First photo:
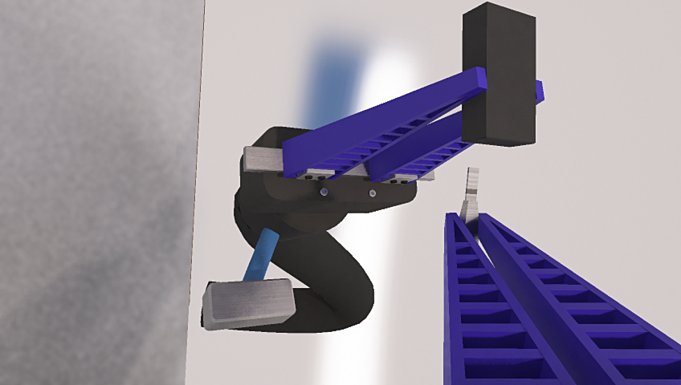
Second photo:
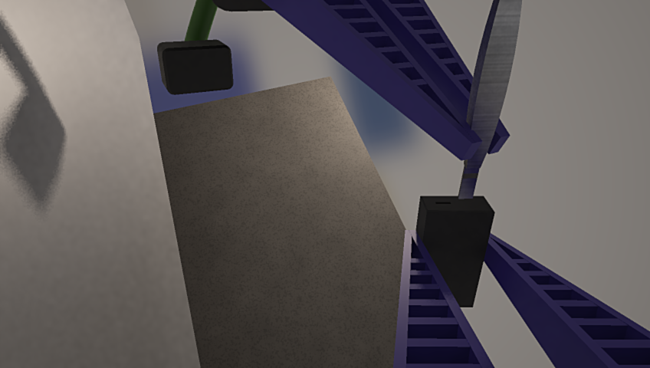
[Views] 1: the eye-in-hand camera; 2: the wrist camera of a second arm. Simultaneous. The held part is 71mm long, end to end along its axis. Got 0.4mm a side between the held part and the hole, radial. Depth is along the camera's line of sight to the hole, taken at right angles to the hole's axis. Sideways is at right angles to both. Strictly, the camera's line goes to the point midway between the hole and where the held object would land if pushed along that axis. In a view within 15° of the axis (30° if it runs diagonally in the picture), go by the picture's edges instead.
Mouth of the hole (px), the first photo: (488, 141)
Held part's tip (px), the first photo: (473, 167)
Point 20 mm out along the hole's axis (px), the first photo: (487, 195)
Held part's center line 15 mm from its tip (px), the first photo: (470, 204)
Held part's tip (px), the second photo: (465, 198)
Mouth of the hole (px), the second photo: (443, 203)
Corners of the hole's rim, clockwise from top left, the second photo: (435, 202), (450, 202), (451, 204), (436, 203)
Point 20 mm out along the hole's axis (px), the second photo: (450, 155)
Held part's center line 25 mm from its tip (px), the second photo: (478, 134)
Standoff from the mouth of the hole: 9 mm
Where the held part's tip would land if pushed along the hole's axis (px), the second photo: (461, 218)
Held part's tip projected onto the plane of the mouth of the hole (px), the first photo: (473, 146)
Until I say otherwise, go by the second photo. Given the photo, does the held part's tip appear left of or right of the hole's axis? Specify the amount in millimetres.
7 mm right
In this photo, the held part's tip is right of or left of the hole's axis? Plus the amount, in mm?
7 mm right
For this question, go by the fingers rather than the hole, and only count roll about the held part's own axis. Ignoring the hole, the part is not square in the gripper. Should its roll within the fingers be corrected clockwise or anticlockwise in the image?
Anticlockwise
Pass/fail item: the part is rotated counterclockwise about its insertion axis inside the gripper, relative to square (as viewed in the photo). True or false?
False
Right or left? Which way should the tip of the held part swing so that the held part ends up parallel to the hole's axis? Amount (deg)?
1° right
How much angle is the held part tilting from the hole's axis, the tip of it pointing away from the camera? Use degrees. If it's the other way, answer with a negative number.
+6
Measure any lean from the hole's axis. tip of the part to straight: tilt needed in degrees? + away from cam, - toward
-6°
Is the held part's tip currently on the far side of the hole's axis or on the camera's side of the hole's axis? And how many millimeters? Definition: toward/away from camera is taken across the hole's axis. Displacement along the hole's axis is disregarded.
9 mm to the camera's side
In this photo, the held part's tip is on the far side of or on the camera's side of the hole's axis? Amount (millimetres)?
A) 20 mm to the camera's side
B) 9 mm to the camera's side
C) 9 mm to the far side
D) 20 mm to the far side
B
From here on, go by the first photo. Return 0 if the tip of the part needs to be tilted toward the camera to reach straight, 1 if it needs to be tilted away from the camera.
1
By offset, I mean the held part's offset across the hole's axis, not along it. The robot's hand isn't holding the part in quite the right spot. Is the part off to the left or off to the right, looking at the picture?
It's off to the left.
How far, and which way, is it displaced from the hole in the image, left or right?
5 mm left
